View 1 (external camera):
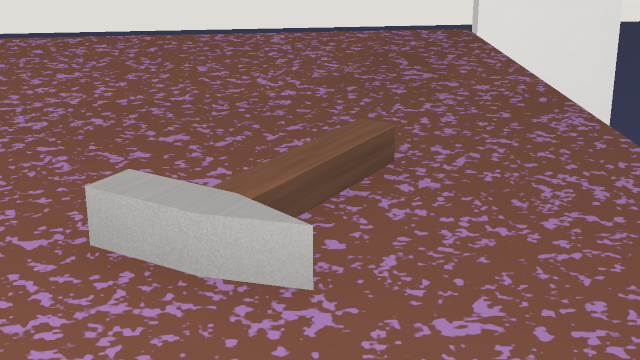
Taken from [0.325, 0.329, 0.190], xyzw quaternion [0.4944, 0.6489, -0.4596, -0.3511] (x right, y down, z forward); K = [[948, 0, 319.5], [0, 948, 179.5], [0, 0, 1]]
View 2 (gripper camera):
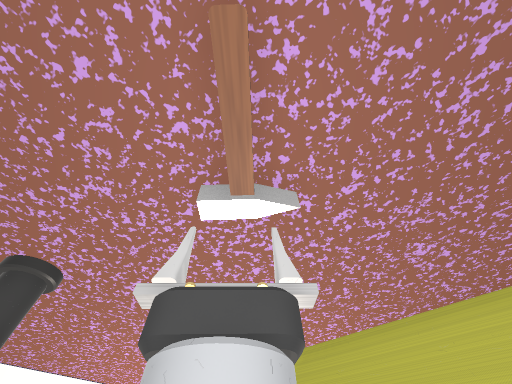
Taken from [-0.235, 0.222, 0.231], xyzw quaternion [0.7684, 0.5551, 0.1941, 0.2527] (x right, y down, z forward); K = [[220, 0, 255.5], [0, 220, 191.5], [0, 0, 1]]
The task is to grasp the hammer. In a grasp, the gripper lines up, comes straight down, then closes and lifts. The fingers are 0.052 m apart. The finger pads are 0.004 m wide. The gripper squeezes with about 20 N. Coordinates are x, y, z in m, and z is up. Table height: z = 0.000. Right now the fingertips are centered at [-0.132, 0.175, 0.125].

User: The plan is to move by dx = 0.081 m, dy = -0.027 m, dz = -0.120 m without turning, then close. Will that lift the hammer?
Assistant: No.

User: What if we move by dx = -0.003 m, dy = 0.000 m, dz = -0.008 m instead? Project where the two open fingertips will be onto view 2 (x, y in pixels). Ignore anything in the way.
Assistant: [196, 216] and [269, 217]

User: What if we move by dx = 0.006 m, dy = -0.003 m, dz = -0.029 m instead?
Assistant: [203, 207] and [266, 208]

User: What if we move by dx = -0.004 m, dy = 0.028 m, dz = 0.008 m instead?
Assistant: [230, 223] and [312, 224]

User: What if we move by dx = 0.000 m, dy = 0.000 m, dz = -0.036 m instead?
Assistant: [204, 195] and [268, 196]

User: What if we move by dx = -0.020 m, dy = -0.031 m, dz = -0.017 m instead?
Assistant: [149, 203] and [221, 204]

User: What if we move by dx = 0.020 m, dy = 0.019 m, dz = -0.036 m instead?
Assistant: [235, 207] and [295, 208]

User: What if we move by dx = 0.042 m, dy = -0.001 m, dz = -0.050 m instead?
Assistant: [225, 219] and [277, 219]

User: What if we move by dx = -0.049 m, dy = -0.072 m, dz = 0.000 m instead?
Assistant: [53, 202] and [139, 203]
